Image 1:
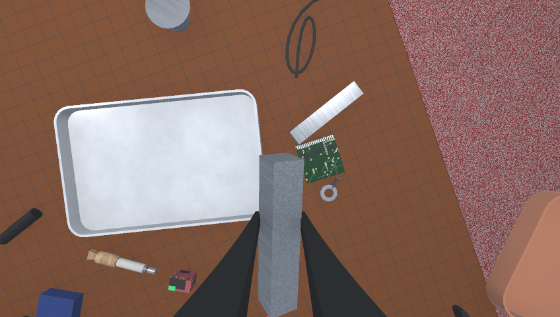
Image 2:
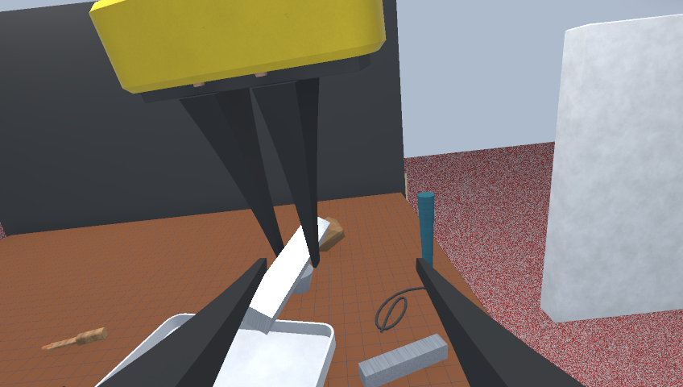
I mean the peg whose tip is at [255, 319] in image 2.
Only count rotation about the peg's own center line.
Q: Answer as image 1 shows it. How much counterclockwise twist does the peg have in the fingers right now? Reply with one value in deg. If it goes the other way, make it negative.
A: 28
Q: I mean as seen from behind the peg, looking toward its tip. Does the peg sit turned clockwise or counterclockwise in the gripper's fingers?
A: Counterclockwise
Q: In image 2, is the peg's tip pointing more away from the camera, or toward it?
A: Toward
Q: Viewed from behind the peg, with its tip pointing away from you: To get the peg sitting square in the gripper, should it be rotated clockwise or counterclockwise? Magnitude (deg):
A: Clockwise, 28°
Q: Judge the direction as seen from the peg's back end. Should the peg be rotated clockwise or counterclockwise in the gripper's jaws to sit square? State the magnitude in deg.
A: Clockwise, 28°
